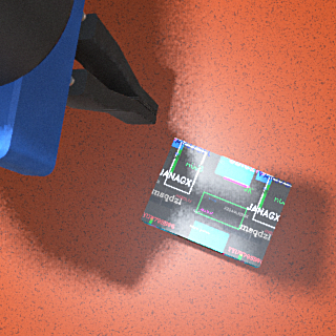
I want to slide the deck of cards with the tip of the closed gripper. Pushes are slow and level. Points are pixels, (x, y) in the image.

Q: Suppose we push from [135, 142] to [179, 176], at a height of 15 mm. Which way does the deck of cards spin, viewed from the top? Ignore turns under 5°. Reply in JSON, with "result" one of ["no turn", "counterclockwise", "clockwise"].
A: {"result": "no turn"}

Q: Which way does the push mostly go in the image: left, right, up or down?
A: right
